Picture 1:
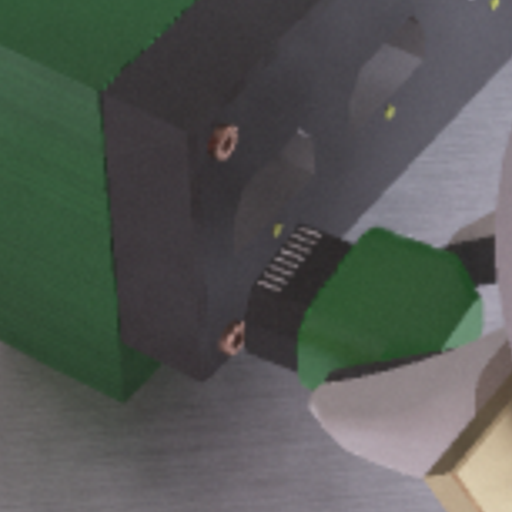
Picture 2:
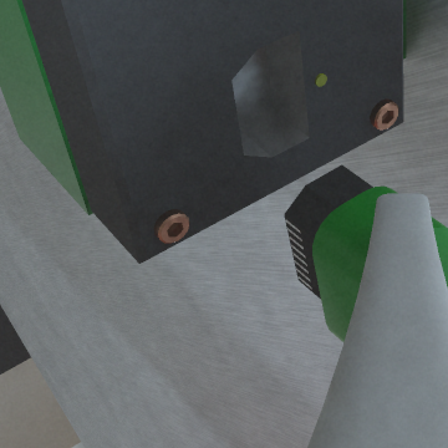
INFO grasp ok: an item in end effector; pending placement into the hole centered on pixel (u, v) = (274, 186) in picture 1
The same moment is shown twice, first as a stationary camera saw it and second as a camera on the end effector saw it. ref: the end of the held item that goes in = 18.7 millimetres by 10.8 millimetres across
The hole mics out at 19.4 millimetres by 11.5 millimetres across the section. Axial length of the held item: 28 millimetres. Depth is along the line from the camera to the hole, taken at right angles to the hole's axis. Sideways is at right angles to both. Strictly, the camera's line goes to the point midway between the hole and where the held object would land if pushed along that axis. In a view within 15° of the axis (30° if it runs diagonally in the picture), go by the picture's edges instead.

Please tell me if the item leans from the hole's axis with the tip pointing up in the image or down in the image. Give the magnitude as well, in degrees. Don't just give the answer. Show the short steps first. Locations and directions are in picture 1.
Tip at (276, 280)
20 mm back along its center line: (404, 329)
If it were straight, that would be at (397, 338)
The difference has a component of 11.2 px up in the image
At about 7.42 px/mm, that's 11.2 / 7.42 = 1.5 mm
Its back end leans asin(1.5 / 20) = 4° that way, so its tip points down in the image
Answer: 4 degrees down

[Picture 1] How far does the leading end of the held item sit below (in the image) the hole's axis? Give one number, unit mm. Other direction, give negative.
+11.6

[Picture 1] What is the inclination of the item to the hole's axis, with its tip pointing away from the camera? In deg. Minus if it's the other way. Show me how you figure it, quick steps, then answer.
If it were straight, the item would be seen about 65° from end-on
It's seen about 69° from end-on
Its back end leans 69 - 65 = 4° away from the camera, so its tip points toward the camera
Answer: -4

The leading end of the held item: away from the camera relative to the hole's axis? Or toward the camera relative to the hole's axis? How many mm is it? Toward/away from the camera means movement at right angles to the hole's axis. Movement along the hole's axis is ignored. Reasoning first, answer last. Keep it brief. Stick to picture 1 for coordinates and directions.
Picture 1: tip at (276, 280), hole at (274, 186)
Picture 2: tip at (319, 229), hole at (272, 102)
Let g be the gap along the axis, d the offset away from picture 1's camera, and s the offset downward in picture 1
s ≈ 11.6 mm
In picture 1 it looks 5.9 mm out along the axis: 0.91 g + 0.43 d = 5.9
In picture 2 it looks 10.0 mm across the axis (down is positive): -1.0 d - 0.08 s = 10.0
Solving: g = 11.6 mm, d = -10.9 mm
Answer: 10.9 mm toward
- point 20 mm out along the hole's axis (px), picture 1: (391, 241)
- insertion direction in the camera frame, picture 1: [-0.86, -0.36, 0.38]
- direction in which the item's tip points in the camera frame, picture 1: [-0.90, -0.30, 0.31]
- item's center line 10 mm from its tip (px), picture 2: (361, 262)
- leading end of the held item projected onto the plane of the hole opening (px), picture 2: (274, 188)
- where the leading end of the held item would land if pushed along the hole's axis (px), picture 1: (207, 246)

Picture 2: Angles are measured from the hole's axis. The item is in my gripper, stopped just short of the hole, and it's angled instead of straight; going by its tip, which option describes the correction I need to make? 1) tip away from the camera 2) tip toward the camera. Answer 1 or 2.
2

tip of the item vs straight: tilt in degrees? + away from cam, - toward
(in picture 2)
+5°

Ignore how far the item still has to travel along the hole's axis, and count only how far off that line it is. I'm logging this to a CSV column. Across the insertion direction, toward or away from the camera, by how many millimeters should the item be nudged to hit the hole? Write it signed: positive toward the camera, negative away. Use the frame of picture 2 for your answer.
12.9

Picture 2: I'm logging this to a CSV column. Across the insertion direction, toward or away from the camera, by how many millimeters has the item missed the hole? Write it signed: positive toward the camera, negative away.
-12.9
